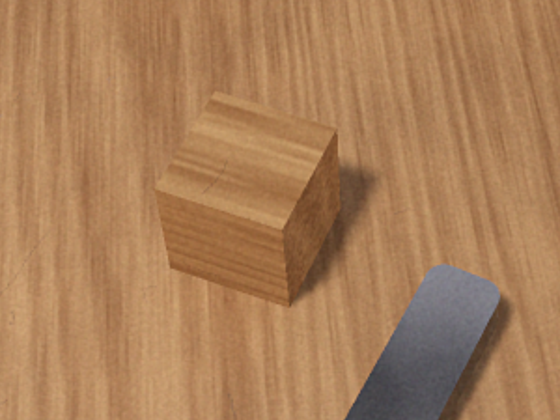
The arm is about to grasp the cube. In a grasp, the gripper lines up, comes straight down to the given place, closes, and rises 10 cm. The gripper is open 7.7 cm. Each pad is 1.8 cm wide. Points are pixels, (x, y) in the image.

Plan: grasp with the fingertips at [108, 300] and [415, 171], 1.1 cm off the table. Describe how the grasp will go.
It's held firmly, and lifts cleanly.
